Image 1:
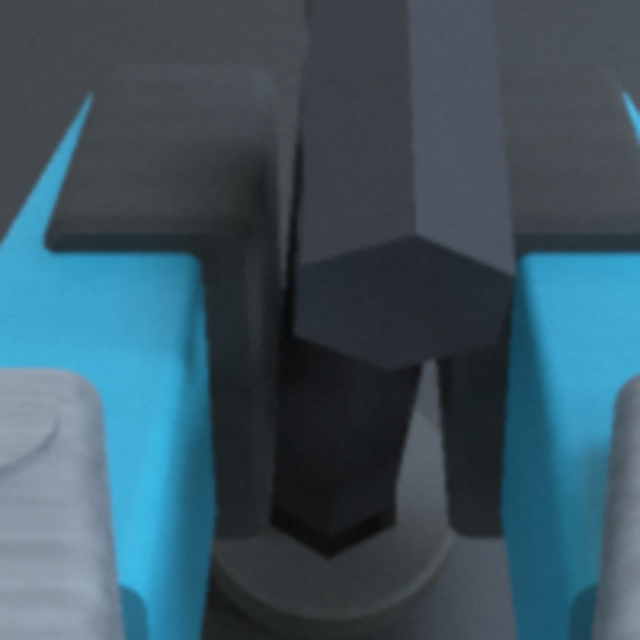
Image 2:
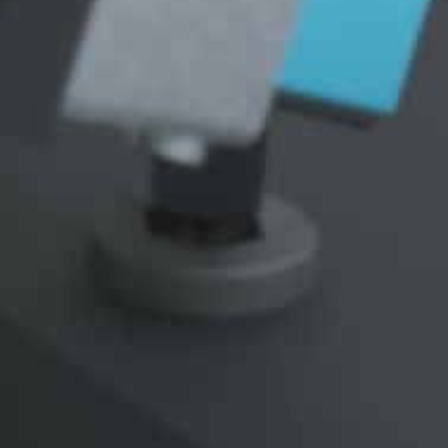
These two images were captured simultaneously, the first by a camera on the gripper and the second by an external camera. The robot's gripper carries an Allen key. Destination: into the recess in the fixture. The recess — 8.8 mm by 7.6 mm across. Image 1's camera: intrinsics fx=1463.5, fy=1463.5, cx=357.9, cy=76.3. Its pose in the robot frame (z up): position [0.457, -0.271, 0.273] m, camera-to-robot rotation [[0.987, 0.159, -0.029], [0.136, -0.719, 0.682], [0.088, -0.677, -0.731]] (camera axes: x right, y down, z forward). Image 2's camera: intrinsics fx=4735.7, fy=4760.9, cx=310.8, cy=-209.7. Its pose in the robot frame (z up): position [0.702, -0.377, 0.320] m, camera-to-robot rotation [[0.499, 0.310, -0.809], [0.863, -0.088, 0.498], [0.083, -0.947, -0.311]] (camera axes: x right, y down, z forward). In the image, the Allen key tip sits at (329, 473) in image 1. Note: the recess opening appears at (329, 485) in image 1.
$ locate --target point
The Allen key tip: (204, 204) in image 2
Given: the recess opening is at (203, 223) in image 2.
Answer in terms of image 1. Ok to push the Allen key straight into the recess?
Yes. It's lined up and straight, so slide it straight in.
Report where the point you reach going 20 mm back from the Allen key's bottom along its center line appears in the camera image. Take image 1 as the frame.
(362, 261)
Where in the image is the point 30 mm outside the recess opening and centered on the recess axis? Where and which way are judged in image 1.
(382, 139)
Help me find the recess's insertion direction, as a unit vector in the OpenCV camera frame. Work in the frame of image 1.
[-0.09, 0.68, 0.73]
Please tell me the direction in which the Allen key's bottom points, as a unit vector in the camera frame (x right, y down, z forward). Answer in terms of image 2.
[-0.08, 0.95, 0.31]
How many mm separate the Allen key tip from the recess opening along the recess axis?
1 mm
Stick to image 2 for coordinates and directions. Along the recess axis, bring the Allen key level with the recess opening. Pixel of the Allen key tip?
(203, 223)
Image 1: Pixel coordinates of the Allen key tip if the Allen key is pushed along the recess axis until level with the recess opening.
(327, 484)
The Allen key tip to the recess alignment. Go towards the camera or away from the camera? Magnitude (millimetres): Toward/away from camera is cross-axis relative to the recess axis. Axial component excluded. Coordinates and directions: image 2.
0 mm
